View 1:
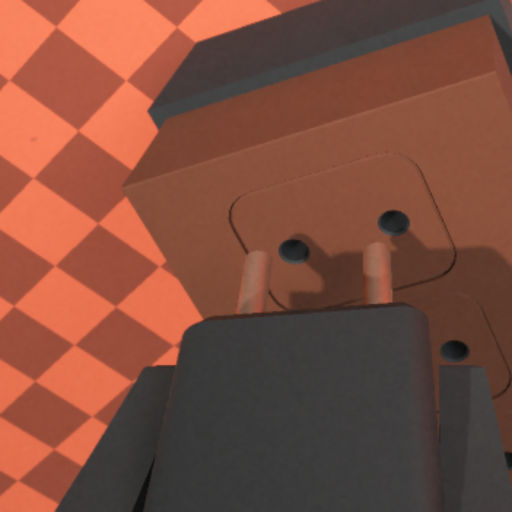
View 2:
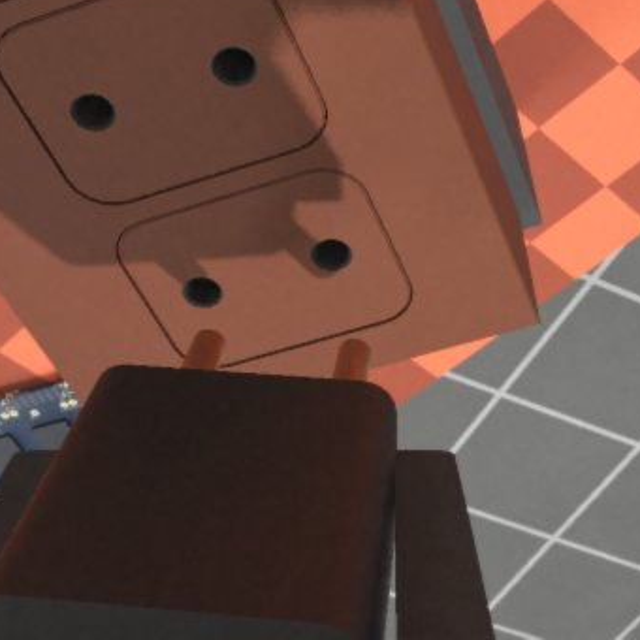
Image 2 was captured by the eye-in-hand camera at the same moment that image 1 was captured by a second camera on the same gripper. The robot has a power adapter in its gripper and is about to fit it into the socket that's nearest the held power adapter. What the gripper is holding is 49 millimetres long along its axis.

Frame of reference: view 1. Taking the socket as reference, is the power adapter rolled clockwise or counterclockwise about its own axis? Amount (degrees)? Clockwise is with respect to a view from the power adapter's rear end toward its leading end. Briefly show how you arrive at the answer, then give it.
Across its leading end, its midline runs from [246, 257] to [389, 247]
Matched to the socket, that would run from [253, 273] to [384, 231]
So it's rolled about 20° clockwise
So: clockwise, 20°

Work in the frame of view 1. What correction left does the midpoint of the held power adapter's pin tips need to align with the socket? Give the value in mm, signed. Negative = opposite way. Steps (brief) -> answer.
Leading end at [318, 252], socket at [343, 237]
Gap along the axis ≈ 8.5 mm
Pushed straight in, it lands at [326, 218]
Its miss has a component of 20.6 px left
Scale that way ≈ 5.73 px/mm
Offset = 20.6 / 5.73 = 3.6 mm
So: -3.6

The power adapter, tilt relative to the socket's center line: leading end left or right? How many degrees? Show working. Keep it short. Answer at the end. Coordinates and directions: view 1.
Leading end at [318, 252]
30 mm back along its center line: [307, 443]
If it were straight, that would be at [279, 419]
The difference has a component of 32.7 px right
At about 7.87 px/mm, that's 32.7 / 7.87 = 4.2 mm
Its rear end leans asin(4.2 / 30) = 8° that way, so its leading end points left
So: left, 8°

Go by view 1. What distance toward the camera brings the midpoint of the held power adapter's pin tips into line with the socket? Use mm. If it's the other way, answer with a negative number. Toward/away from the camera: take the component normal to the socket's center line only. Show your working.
View 1: leading end at [318, 252], socket at [343, 237]
View 2: leading end at [282, 345], socket at [266, 274]
Let g be the gap along the axis, d the offset away from view 1's camera, and s the offset to the right in view 1
s ≈ -3.6 mm
In view 1 it looks 3.0 mm out along the axis: 0.65 g + 0.76 d + 0.01 s = 3.0
In view 2 it looks 8.5 mm out along the axis: 0.7 g - 0.72 d - 0.04 s = 8.5
Solving: g = 8.5 mm, d = -3.3 mm
So: -3.3

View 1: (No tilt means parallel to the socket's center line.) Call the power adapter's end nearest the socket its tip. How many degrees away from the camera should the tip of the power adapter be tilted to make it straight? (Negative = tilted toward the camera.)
8°

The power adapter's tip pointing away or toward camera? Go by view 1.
toward
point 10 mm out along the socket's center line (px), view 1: [335, 279]
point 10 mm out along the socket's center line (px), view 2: [258, 331]
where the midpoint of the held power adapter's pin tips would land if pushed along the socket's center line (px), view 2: [288, 296]
